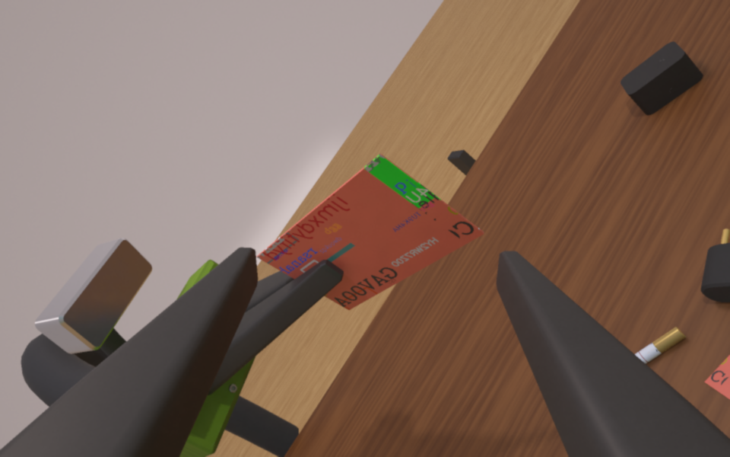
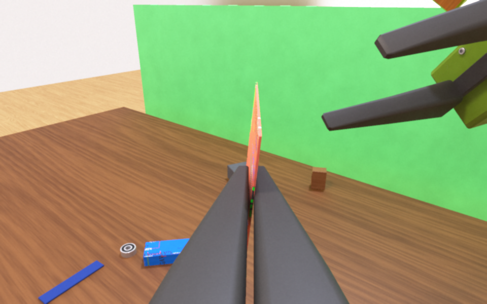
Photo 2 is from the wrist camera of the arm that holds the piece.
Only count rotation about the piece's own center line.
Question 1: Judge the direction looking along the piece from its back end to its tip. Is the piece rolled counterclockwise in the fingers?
No
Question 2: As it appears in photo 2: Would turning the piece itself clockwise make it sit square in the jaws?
No
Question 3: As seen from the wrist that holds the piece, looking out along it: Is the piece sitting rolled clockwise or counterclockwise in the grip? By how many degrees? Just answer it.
5° clockwise
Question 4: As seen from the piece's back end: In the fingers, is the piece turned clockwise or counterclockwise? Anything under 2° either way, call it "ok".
Clockwise
